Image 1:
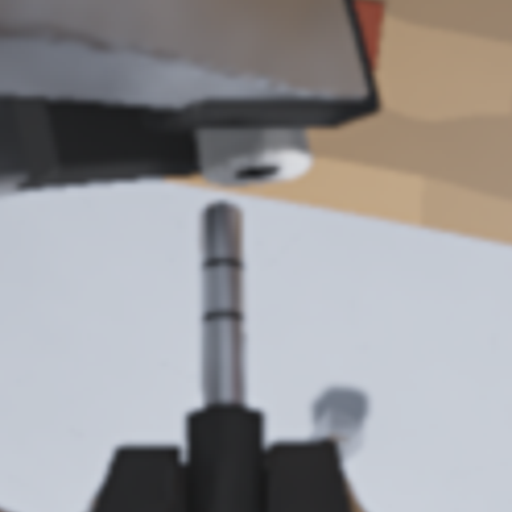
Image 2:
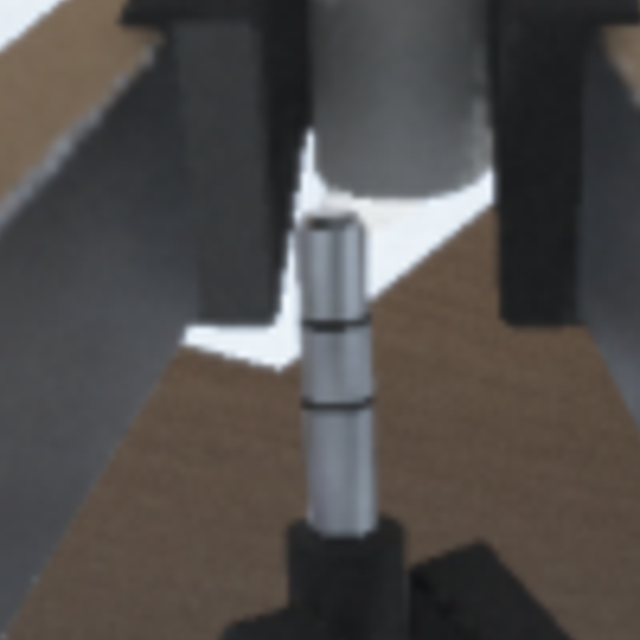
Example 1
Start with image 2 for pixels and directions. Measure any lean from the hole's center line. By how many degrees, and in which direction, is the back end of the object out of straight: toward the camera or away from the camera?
12°, toward the camera
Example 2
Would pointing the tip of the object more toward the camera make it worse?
No
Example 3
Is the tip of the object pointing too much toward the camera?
No
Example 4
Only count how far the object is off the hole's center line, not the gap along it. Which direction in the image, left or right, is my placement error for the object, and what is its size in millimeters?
Left, 6 mm
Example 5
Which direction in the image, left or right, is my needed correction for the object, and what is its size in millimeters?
Right, 6 mm
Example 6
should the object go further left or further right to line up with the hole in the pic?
further right
